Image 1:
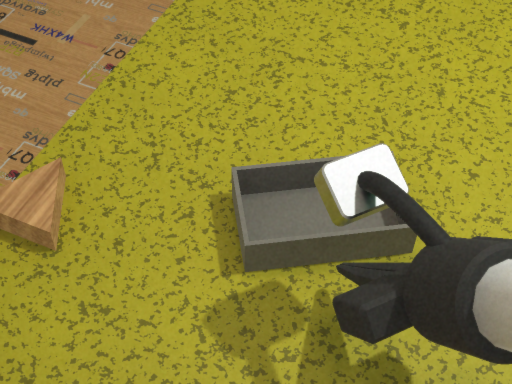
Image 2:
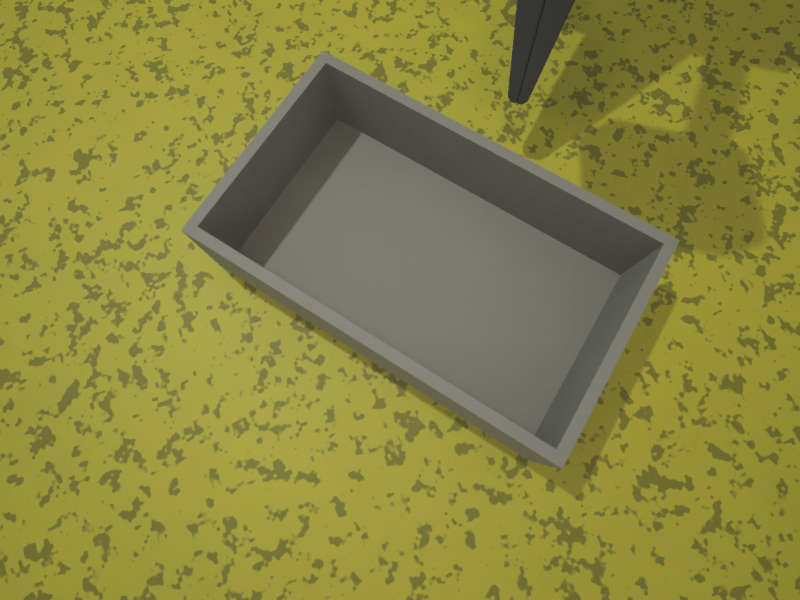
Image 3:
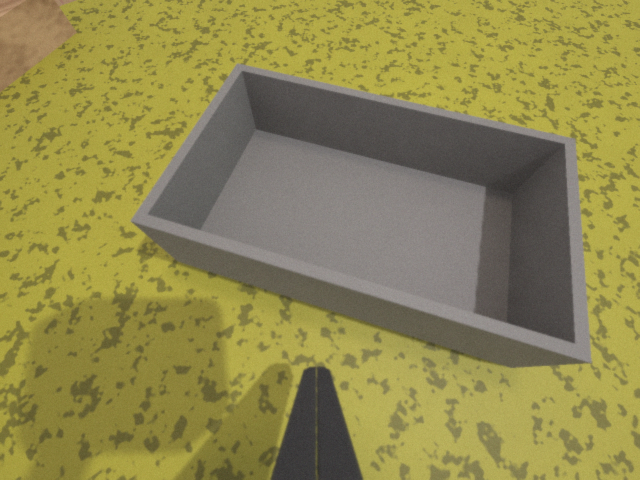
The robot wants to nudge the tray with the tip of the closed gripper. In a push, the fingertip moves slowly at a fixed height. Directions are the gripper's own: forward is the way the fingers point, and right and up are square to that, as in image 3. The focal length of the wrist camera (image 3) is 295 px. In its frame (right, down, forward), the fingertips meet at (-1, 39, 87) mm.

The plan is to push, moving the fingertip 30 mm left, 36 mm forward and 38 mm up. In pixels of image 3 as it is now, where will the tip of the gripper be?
(235, 217)

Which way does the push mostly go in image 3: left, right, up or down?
up

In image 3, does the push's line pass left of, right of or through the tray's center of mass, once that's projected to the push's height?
Left of it

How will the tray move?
It slides, and turns clockwise by about 15° (seen from above).
